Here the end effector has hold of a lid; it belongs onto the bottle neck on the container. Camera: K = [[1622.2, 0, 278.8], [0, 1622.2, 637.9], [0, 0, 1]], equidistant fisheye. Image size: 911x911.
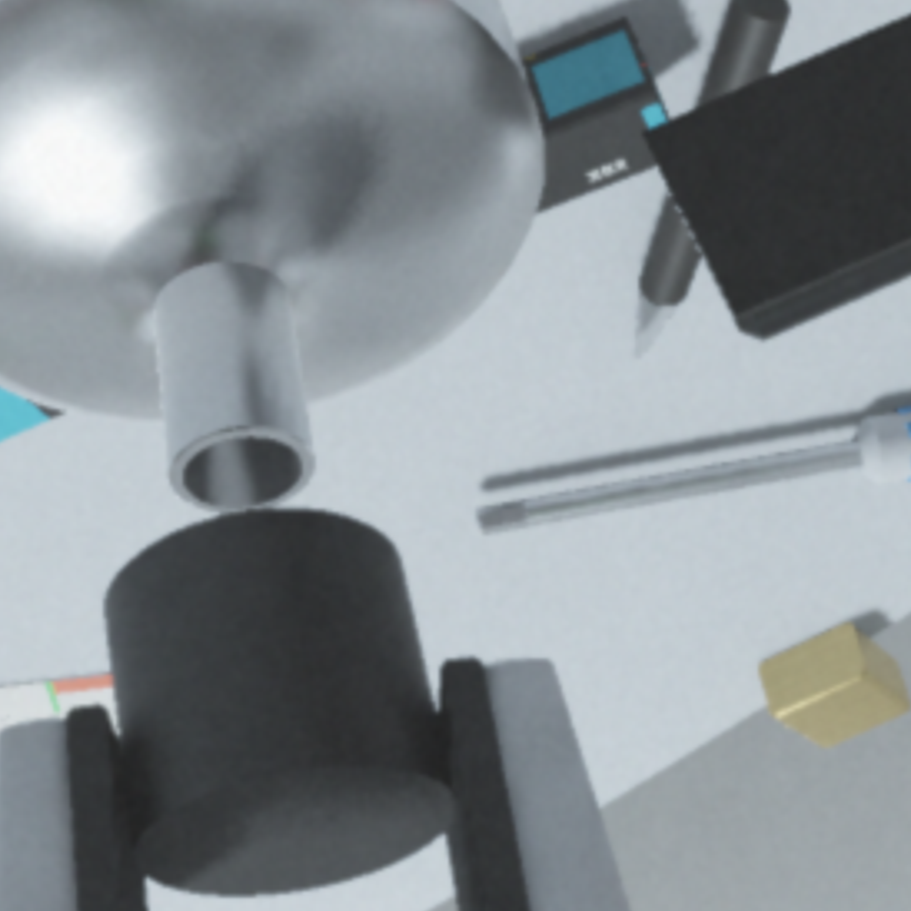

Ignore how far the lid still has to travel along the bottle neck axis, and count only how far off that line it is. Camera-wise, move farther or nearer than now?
Farther

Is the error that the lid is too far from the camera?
No

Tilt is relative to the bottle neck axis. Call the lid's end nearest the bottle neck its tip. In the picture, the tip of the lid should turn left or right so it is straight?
right

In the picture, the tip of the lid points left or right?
left
